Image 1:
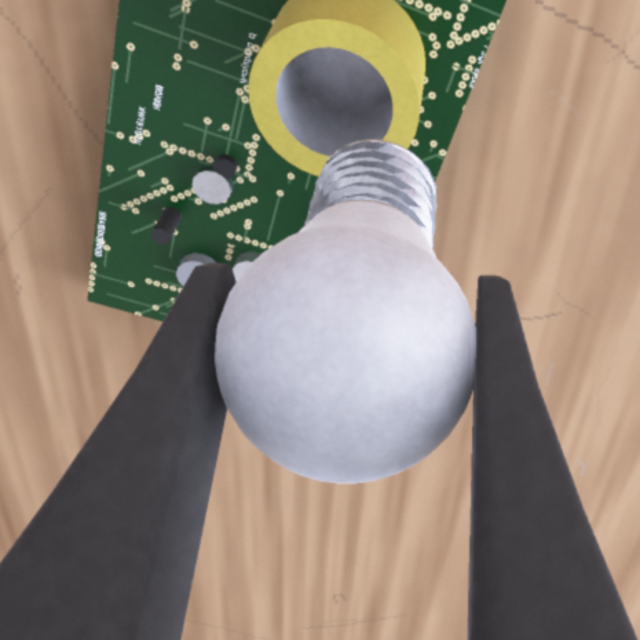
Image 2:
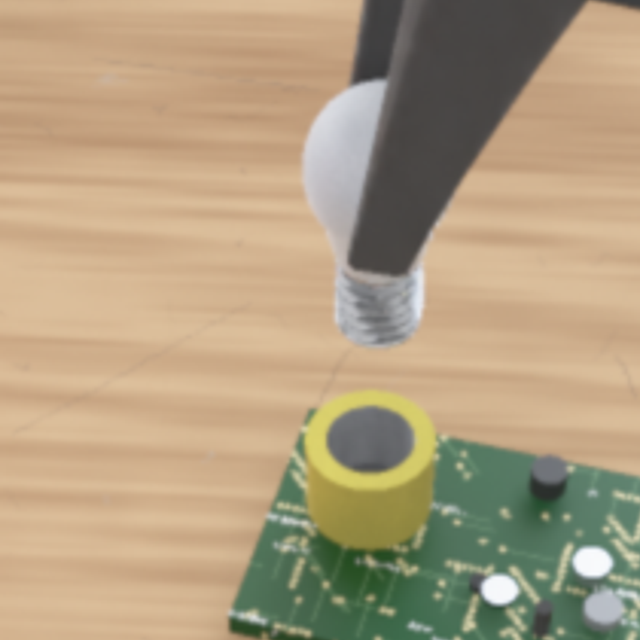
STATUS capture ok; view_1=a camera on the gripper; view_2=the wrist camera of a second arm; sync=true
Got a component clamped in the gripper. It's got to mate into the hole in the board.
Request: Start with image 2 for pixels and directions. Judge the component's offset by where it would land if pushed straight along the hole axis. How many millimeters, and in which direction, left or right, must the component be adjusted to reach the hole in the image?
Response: 1.0 mm, left

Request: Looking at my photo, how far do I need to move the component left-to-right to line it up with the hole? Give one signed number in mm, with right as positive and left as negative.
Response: -1.0 mm

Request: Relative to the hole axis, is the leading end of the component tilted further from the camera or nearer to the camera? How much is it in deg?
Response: Nearer, 1 degree

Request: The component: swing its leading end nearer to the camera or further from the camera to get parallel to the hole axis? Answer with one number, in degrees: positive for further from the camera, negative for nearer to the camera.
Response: 1

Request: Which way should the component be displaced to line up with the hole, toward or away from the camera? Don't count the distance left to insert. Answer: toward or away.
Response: toward

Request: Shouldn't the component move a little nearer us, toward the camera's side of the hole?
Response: Yes

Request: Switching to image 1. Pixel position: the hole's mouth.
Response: x=334, y=104

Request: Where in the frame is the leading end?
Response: x=377, y=191

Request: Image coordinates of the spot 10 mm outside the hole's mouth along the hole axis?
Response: x=324, y=140

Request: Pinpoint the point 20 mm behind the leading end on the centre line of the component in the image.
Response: x=360, y=294

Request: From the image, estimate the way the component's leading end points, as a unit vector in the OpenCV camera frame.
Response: [-0.03, -0.66, 0.75]

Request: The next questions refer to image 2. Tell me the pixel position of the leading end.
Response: x=378, y=320

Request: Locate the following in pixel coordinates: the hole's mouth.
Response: x=370, y=439

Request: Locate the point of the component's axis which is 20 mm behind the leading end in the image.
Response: x=380, y=218

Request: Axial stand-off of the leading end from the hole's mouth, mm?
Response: 19.0 mm

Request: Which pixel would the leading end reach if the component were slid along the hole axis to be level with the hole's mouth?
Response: x=376, y=406

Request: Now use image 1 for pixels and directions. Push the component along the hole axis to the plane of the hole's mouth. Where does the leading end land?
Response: x=391, y=118
